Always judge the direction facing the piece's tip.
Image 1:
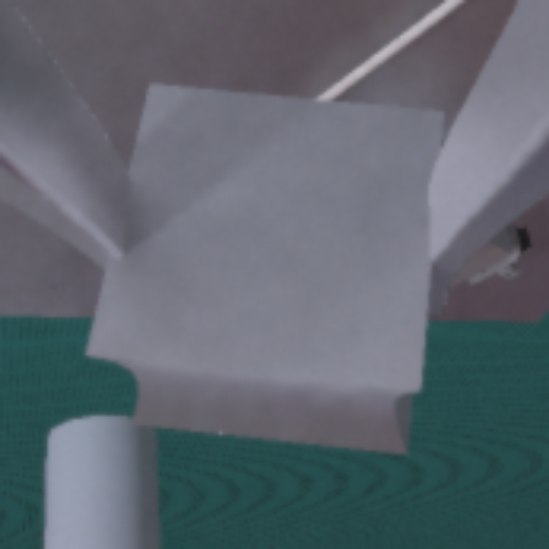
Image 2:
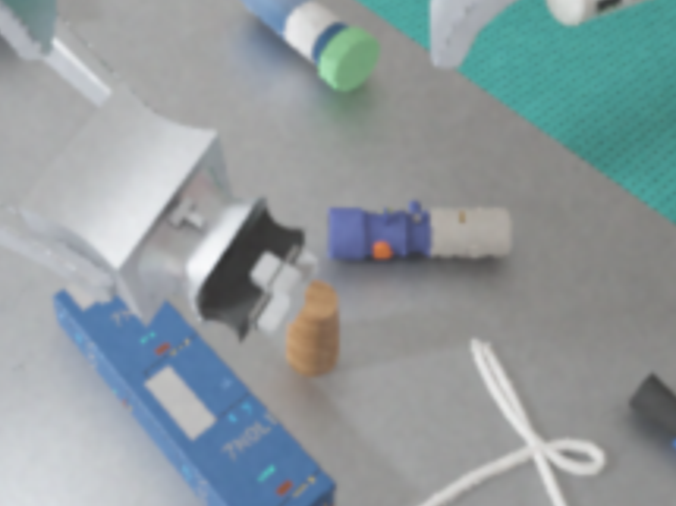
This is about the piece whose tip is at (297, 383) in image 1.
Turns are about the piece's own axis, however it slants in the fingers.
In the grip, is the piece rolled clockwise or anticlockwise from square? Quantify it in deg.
6 degrees anticlockwise

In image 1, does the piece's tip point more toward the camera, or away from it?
Away
